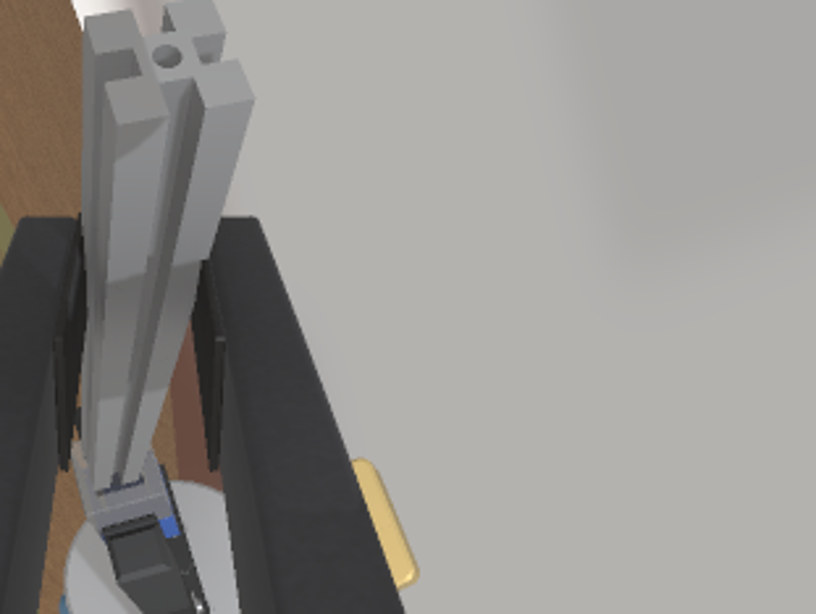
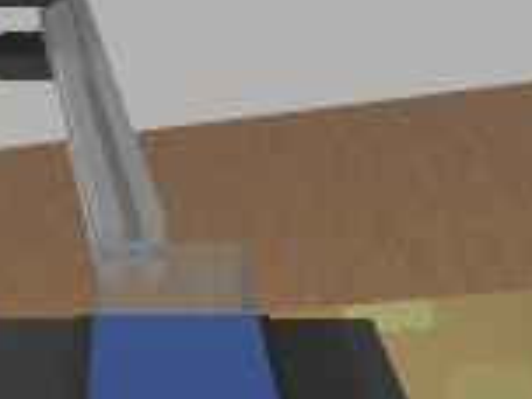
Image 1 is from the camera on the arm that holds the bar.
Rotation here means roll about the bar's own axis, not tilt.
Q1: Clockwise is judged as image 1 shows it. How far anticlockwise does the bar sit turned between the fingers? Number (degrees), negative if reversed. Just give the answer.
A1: +15
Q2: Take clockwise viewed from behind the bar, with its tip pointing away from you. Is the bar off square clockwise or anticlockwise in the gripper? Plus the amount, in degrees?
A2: Anticlockwise, 15 degrees
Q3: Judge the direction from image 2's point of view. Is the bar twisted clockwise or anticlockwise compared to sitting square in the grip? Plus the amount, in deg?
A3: Clockwise, 15 degrees
